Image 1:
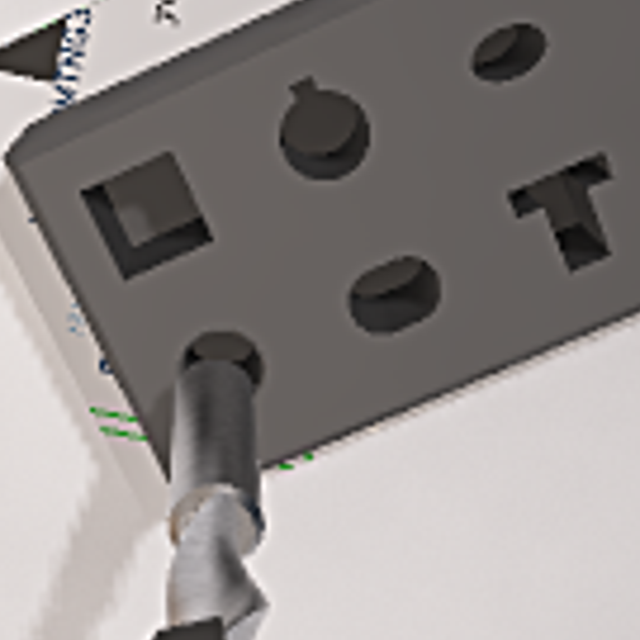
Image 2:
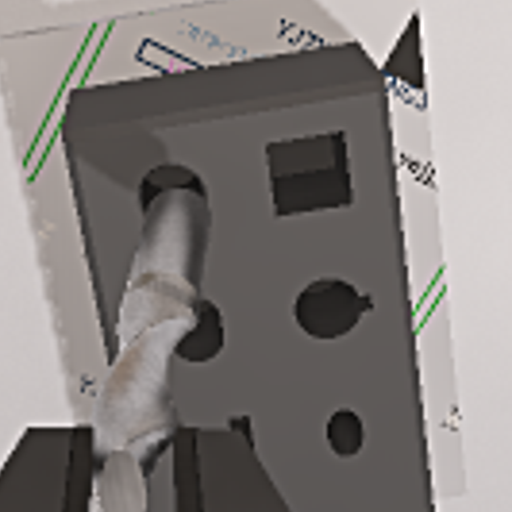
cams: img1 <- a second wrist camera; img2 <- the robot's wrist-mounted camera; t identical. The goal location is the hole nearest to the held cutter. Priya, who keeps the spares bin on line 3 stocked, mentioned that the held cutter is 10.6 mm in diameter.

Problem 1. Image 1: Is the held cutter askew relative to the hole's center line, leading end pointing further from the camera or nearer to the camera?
nearer

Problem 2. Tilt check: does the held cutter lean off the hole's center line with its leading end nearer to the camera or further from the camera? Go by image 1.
nearer

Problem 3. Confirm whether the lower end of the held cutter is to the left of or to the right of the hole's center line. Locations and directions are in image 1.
left
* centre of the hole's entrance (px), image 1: (222, 371)
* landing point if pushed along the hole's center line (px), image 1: (214, 366)
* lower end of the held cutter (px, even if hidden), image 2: (179, 216)
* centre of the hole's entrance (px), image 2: (171, 197)
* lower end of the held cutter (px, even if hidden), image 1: (213, 393)
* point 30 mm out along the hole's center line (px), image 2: (177, 268)

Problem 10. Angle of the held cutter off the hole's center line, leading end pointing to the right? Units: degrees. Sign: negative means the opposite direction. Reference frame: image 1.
-1
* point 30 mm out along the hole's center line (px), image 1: (221, 451)
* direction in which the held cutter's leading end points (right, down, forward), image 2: [0.10, -0.31, 0.95]
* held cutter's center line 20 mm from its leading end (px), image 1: (215, 465)
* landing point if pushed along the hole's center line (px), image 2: (177, 192)
